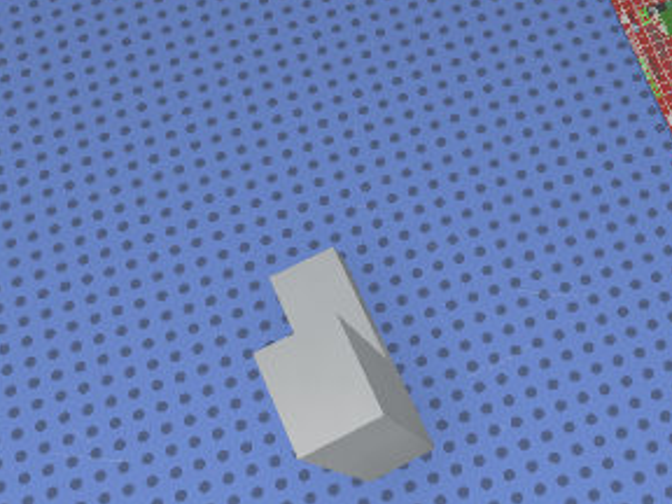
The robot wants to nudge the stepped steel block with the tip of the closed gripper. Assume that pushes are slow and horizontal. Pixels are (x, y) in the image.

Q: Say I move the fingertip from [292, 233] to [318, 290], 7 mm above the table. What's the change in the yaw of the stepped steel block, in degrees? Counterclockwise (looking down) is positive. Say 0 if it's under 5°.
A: 0
